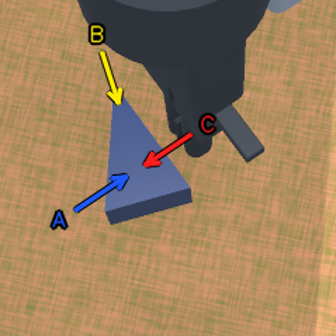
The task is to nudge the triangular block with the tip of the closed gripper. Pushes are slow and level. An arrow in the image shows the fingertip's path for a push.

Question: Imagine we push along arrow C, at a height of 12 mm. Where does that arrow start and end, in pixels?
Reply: From (190, 135) to (146, 164)

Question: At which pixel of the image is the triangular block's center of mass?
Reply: (138, 168)

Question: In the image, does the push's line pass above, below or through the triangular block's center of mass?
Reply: Through it

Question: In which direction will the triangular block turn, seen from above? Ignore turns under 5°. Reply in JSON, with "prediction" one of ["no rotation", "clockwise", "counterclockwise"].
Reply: {"prediction": "no rotation"}
